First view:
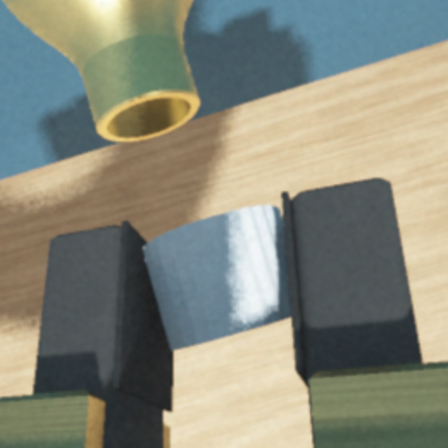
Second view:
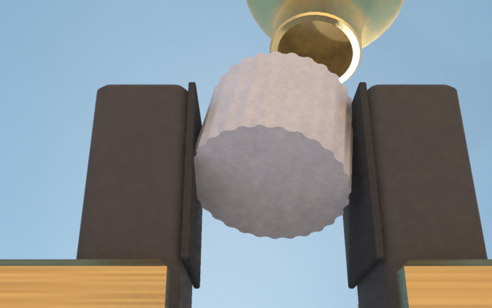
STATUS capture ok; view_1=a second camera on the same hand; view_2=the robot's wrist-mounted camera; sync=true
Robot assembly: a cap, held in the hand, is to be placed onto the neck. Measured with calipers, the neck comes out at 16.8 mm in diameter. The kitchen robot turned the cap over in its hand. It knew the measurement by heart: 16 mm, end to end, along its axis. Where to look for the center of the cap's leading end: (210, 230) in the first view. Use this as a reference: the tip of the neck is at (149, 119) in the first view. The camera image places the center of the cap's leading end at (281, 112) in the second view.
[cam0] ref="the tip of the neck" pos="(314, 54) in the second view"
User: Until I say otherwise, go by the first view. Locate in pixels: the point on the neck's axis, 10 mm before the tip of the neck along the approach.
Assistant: (166, 178)
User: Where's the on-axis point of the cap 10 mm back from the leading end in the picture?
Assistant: (229, 292)
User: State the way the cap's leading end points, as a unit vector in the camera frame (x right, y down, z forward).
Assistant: [-0.28, -0.96, 0.10]
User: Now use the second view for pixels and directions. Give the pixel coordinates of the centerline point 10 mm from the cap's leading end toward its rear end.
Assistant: (273, 156)
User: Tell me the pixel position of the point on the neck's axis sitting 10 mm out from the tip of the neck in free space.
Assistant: (310, 86)
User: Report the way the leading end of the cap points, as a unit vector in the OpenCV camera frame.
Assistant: [0.16, -0.68, 0.71]
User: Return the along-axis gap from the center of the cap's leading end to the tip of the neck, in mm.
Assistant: 19.7
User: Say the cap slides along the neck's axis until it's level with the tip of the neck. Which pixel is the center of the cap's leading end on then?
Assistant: (293, 43)
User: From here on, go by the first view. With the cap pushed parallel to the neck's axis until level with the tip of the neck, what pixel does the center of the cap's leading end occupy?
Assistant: (175, 112)
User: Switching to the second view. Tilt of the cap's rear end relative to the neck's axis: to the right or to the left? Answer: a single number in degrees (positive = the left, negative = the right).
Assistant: 0.0
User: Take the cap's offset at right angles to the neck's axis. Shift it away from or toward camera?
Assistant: Away
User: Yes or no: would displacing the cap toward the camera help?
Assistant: No
